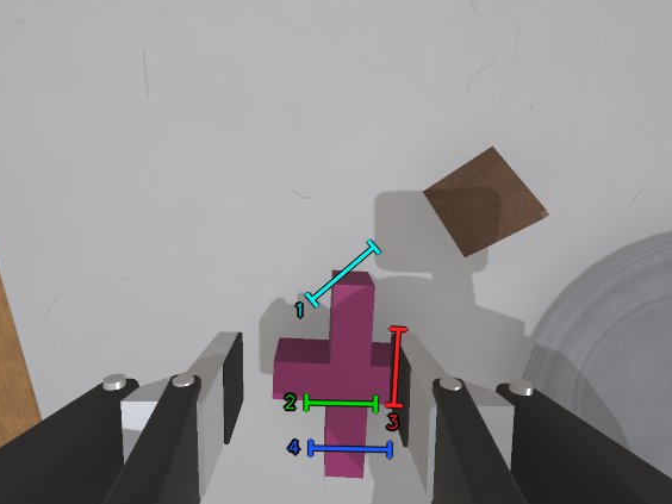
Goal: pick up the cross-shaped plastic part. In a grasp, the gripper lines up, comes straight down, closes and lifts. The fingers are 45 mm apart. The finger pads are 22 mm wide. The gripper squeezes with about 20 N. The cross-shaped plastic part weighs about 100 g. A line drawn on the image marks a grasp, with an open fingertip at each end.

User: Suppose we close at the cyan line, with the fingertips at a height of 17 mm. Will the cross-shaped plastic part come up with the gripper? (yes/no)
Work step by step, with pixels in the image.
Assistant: Open fingertips: (311, 299) and (373, 247)
Way in: clear.
The fingers overlap it by 16 mm from their tips.
They only catch its edge, so the first finger pushes it aside.
Answer: no
